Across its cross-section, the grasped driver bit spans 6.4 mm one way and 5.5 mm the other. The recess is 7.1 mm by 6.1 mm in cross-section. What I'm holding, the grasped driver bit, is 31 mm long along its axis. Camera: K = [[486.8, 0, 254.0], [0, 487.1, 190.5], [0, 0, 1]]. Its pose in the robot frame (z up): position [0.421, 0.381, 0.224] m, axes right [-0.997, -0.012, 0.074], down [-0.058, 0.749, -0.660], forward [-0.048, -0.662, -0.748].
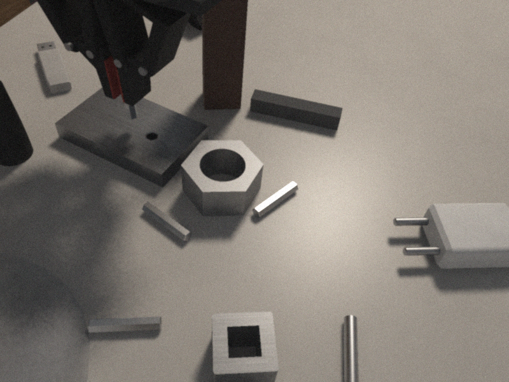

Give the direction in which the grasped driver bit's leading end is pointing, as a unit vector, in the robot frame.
[-0.07, 0.04, -1.00]
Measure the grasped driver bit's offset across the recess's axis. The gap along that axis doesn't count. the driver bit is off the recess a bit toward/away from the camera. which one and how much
away, 8.3 mm
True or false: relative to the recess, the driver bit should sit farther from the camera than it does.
False
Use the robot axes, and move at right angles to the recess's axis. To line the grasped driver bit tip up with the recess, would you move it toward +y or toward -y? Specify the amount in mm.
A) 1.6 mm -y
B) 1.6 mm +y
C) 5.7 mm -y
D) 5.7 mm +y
D
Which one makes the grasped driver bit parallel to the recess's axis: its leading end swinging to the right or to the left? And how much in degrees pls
left, 3°
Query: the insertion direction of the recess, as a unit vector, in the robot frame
[0.00, 0.00, -1.00]
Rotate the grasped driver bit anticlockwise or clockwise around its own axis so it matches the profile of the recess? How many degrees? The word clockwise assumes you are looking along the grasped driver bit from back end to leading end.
Hard to tell from this view: probably between 5° clockwise and 27° anticlockwise. I'd look again from closer, or from another side.
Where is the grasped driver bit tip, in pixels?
[132, 116]
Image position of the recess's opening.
[151, 135]
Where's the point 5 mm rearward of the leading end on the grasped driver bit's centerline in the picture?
[131, 109]
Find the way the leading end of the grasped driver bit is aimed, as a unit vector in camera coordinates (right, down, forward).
[-0.01, 0.69, 0.72]
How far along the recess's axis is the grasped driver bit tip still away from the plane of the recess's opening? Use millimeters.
8.9 mm
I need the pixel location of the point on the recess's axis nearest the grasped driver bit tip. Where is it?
[150, 124]
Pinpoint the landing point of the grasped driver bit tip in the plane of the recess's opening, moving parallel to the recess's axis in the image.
[134, 128]
